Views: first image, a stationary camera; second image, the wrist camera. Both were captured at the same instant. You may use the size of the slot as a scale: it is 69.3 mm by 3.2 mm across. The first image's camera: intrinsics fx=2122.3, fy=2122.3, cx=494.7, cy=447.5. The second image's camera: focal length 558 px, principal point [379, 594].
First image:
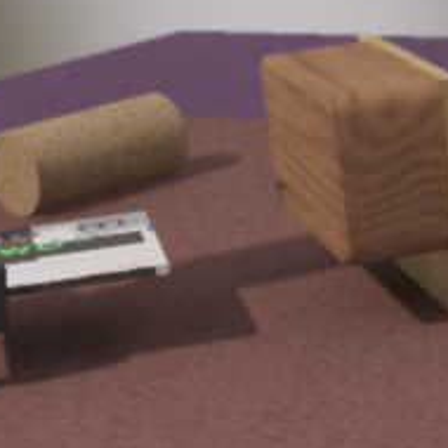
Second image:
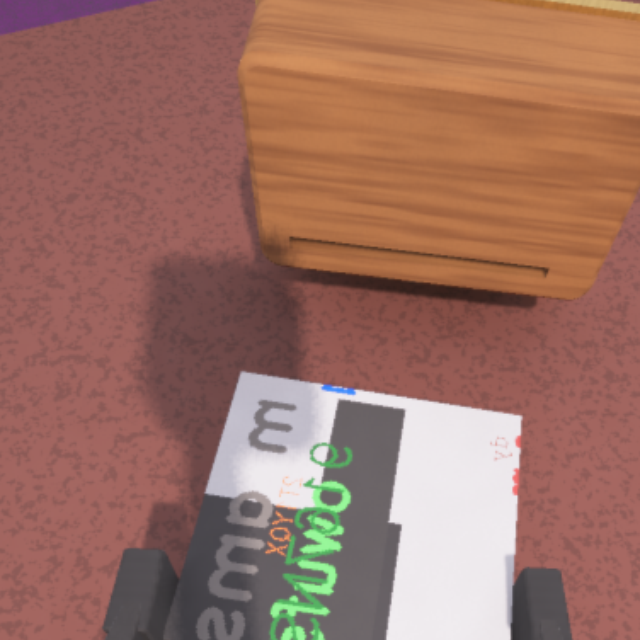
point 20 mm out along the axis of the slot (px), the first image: [237, 216]

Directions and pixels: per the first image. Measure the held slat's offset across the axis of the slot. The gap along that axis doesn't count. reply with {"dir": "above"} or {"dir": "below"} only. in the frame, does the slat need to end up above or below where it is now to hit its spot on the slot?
{"dir": "above"}

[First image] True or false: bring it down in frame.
False
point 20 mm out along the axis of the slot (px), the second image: [415, 313]
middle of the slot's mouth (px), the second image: [419, 258]
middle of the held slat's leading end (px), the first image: [157, 240]

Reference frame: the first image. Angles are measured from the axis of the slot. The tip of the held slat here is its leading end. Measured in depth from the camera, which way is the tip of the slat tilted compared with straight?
Toward the camera

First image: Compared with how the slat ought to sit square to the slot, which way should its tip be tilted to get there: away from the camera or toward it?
Away from the camera
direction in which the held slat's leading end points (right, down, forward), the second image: [0.14, -0.92, 0.38]
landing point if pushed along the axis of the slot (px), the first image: [301, 216]
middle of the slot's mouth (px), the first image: [304, 205]
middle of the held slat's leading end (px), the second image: [381, 397]
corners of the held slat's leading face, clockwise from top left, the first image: [145, 211], [168, 263], [169, 273], [146, 220]
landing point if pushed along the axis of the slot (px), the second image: [393, 271]

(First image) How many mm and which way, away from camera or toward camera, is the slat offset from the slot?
7.5 mm away from the camera.
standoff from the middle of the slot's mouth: 43.5 mm
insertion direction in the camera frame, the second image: [0.08, -0.93, 0.37]
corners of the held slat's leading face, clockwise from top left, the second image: [242, 371], [520, 415], [517, 422], [243, 379]
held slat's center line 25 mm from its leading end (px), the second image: [366, 483]
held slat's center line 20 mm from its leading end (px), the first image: [88, 250]

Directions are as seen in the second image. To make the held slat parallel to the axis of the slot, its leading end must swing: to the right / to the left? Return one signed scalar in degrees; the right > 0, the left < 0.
-3

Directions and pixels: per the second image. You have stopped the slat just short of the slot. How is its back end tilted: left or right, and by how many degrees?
Left, 3°
